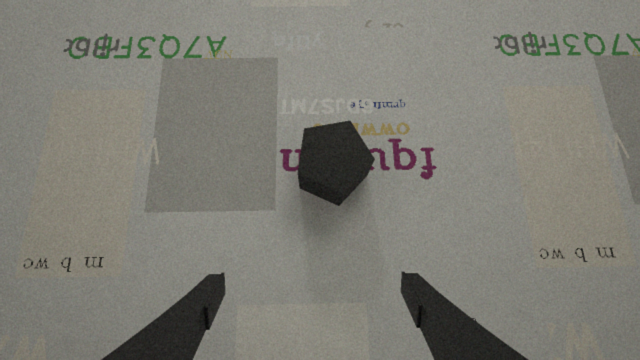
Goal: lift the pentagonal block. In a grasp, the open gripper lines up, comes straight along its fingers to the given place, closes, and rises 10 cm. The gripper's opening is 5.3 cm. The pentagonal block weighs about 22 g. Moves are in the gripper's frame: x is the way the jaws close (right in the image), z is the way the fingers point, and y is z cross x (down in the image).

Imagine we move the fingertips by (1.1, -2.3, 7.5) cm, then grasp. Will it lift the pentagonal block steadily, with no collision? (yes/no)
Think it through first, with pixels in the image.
Open fingertips: (281, 162) and (390, 162)
Their height above the table: 2.1 cm
Way in: clear.
The fingers overlap it by 0.8 cm from their tips.
Width at the pads: 3.6 cm
Once gripped, the pads press on it head-on.
Weight: about 22 g
Center of mass: (332, 163)
The pads can hold that.
Answer: yes
